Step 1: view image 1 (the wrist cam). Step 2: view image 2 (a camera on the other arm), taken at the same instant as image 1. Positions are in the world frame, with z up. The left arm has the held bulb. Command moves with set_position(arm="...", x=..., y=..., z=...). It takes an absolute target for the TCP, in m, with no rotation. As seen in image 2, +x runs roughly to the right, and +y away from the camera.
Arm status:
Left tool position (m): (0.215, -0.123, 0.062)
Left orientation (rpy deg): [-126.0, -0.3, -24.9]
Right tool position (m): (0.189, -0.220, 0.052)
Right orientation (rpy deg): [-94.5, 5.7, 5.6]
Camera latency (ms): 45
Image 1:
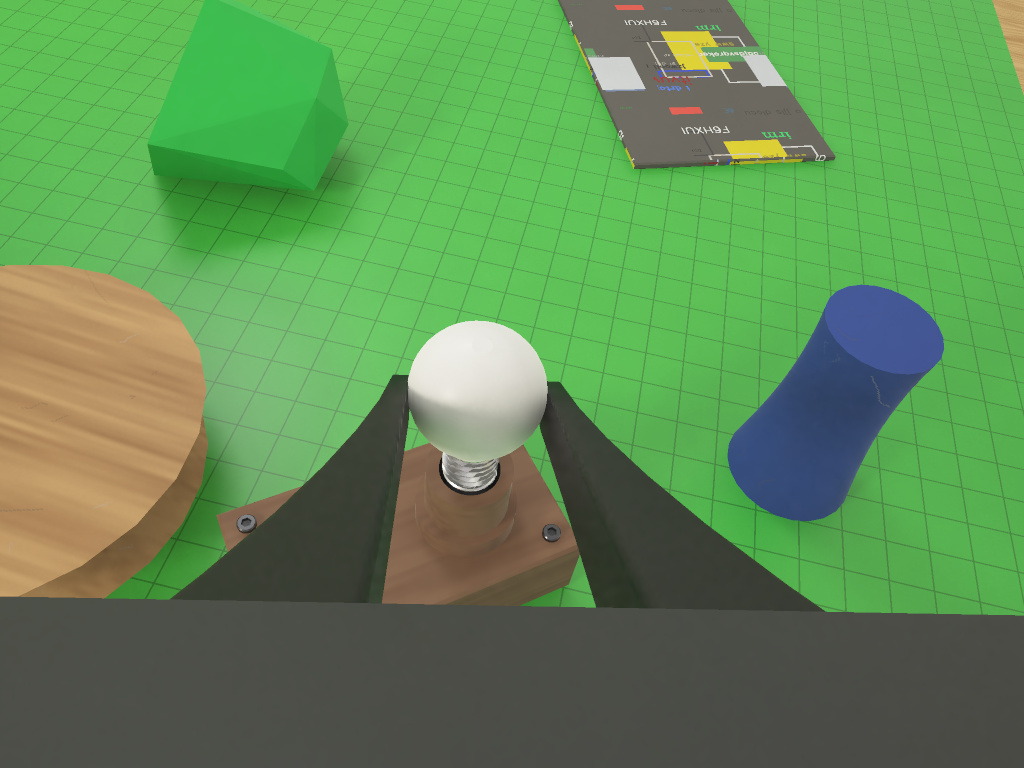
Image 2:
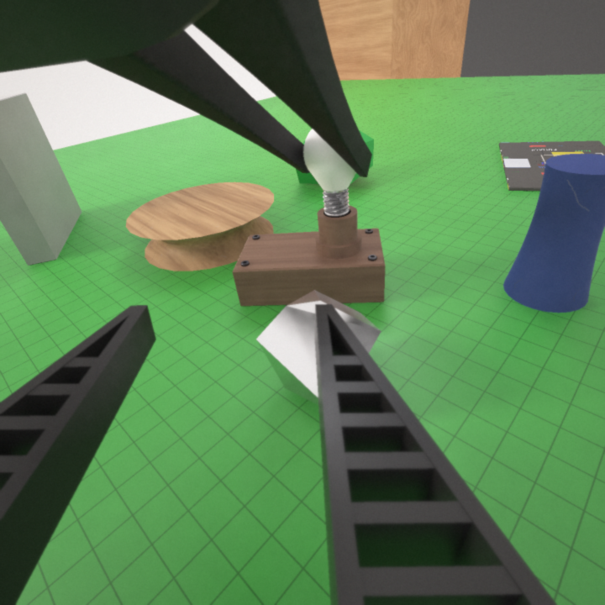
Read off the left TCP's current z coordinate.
0.062

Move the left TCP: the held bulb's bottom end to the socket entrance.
set_position(arm="left", x=0.215, y=-0.123, z=0.062)
